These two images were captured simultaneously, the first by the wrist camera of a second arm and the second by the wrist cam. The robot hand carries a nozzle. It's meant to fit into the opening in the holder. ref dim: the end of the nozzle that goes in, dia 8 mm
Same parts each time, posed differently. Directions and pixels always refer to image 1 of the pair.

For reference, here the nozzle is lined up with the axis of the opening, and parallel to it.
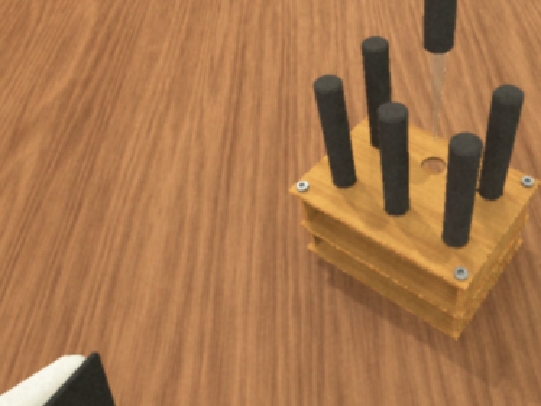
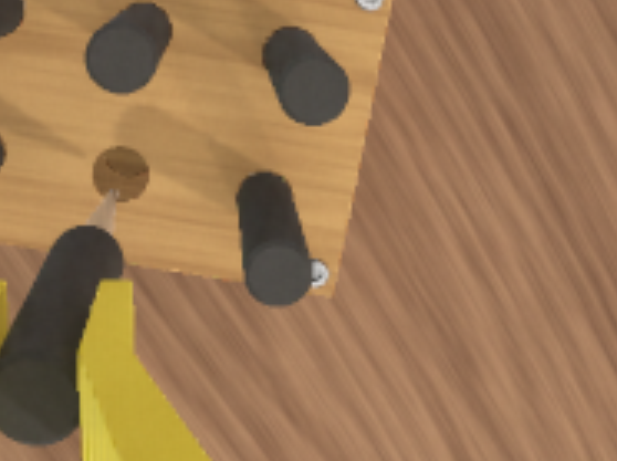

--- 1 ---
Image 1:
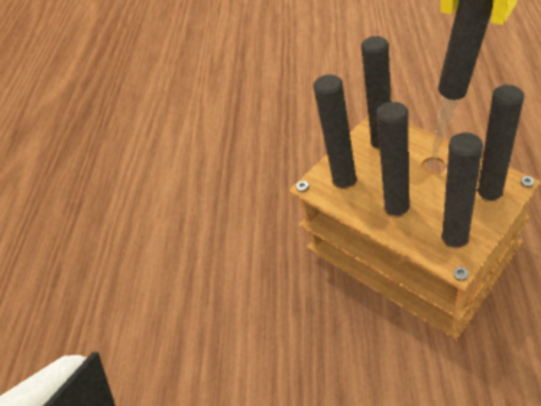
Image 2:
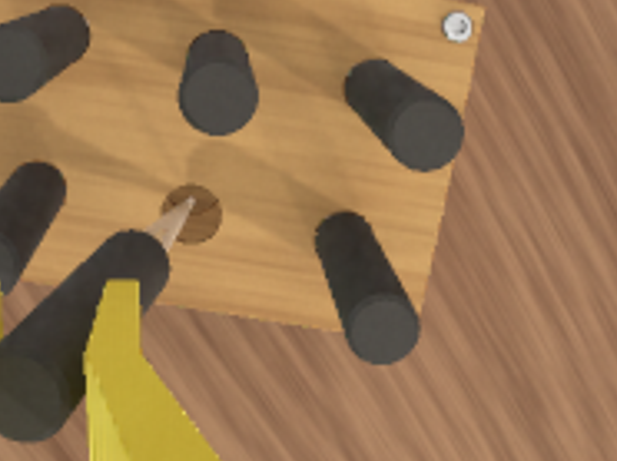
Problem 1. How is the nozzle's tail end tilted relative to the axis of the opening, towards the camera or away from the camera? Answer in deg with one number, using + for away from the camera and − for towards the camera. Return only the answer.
-4
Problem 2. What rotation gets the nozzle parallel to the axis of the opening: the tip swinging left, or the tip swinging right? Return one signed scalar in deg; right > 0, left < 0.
9
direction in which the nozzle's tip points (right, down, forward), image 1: [-0.09, 0.51, 0.85]

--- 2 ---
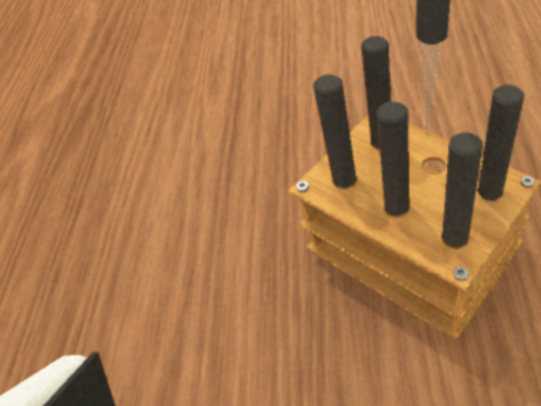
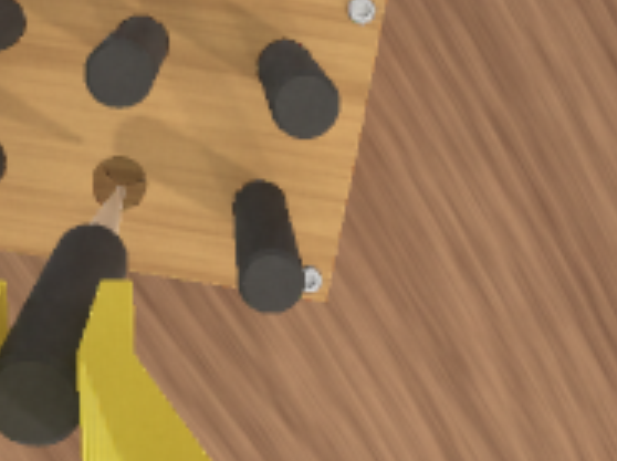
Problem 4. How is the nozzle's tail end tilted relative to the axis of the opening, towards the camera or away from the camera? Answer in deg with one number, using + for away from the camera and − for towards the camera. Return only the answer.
0
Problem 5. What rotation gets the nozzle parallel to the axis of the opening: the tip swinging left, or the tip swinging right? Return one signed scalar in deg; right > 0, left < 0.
1
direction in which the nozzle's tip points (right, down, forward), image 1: [0.04, 0.58, 0.81]
